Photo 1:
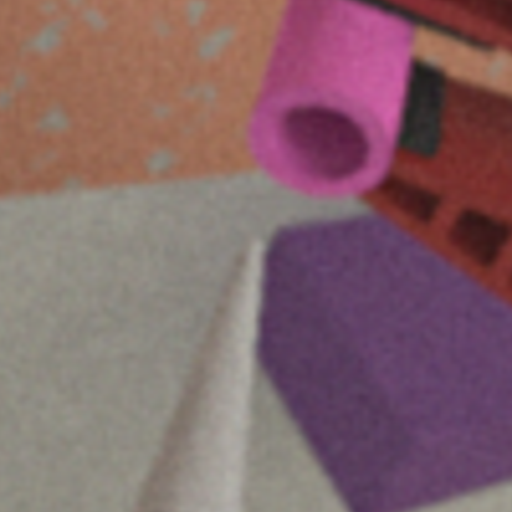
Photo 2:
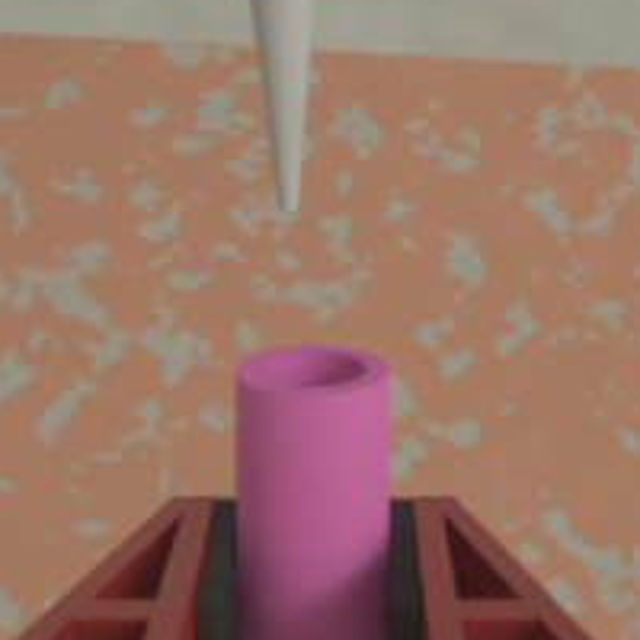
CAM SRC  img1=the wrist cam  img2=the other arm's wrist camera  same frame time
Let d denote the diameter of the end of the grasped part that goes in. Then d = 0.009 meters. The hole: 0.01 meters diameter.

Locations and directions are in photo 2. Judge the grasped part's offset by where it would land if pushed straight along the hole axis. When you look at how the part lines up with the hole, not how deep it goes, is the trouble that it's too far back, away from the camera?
Yes
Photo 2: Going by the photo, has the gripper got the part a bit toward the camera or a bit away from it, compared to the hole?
A bit away from the camera, 3.5 mm.
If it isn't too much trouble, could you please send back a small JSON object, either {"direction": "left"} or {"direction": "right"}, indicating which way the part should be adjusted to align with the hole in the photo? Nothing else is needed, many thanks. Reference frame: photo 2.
{"direction": "right"}
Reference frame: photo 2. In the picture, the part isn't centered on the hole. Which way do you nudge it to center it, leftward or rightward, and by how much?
Rightward, 2.1 mm
